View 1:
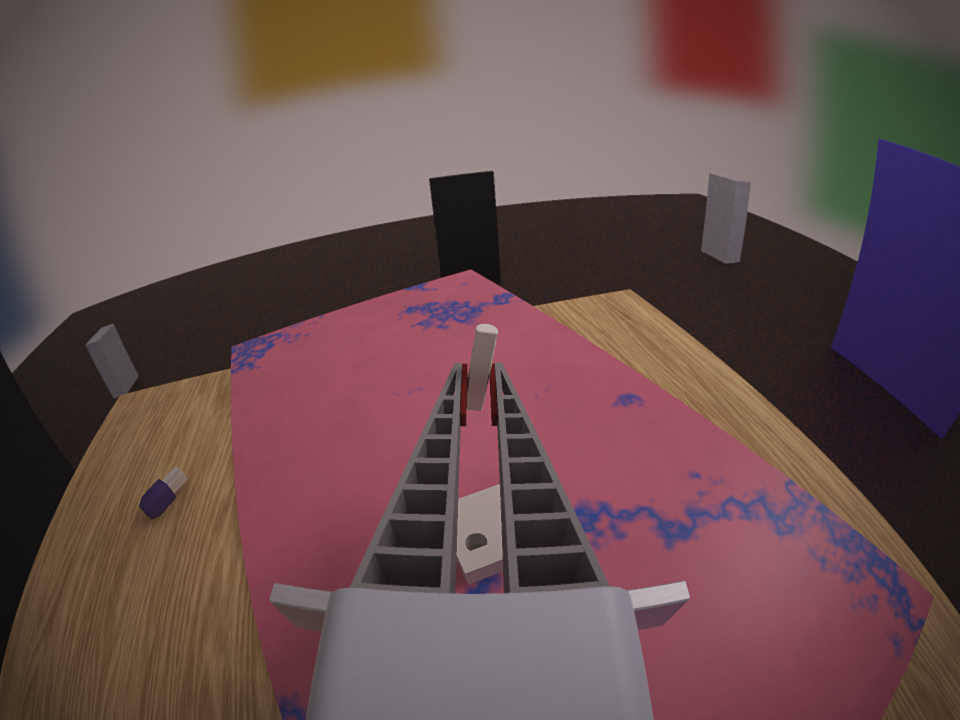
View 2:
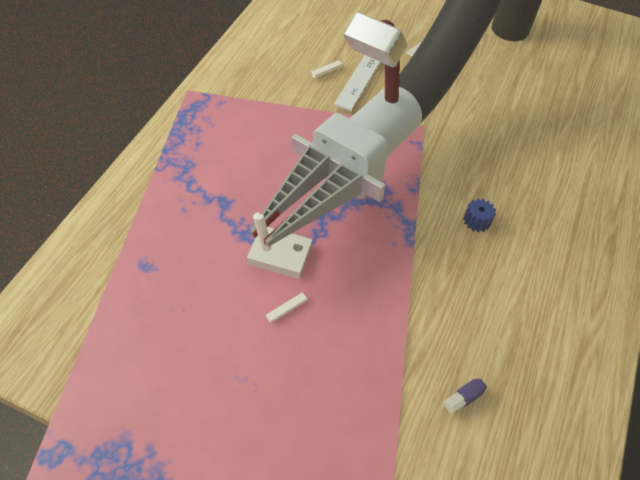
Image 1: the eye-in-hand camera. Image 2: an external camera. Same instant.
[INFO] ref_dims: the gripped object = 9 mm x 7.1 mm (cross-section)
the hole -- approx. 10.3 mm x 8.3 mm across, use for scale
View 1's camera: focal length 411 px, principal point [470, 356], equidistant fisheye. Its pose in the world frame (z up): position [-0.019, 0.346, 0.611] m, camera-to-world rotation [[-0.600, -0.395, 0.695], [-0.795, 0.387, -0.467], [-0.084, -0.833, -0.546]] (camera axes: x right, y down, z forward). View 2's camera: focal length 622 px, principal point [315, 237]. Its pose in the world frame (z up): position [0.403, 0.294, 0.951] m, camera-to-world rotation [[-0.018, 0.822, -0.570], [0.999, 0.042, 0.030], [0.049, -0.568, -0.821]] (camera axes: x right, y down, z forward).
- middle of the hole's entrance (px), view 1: [475, 542]
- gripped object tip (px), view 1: [472, 407]
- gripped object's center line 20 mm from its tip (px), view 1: [479, 371]
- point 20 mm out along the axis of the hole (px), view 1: [472, 518]
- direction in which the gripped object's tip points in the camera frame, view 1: [-0.13, 0.82, 0.55]
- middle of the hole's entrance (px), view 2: [298, 247]
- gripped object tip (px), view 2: [266, 248]
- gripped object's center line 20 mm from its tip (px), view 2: [262, 232]
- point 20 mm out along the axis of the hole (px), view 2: [298, 235]
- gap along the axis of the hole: 4.52 cm
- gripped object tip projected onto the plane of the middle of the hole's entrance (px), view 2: [267, 274]
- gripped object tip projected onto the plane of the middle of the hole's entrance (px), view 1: [479, 472]
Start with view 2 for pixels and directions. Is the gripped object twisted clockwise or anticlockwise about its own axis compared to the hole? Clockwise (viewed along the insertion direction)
clockwise
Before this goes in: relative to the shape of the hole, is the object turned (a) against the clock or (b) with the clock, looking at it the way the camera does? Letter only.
b
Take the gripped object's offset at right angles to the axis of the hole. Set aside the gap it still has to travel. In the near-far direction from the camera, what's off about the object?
It's too near the camera.
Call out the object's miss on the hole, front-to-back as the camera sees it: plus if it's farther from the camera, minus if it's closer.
-31.6 mm
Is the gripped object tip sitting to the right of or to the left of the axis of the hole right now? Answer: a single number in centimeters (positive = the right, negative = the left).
-2.89
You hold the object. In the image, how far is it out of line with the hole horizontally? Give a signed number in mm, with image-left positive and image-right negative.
+28.9 mm
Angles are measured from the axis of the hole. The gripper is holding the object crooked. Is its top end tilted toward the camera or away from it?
away
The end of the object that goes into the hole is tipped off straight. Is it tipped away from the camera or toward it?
toward
